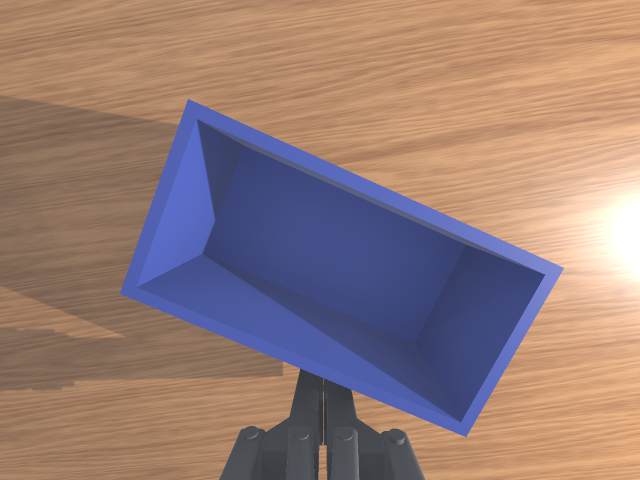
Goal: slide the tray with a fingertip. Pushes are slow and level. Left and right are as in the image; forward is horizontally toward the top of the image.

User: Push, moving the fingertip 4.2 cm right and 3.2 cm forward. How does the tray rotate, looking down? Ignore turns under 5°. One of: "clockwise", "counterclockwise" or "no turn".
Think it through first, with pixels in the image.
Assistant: The push goes from (323, 373) to (418, 306).
In the image, it goes mostly right.
The center of mass is at (334, 257).
The push's line passes below the center of mass.
Pushing right, below the center of mass, turns it counterclockwise.
Answer: counterclockwise
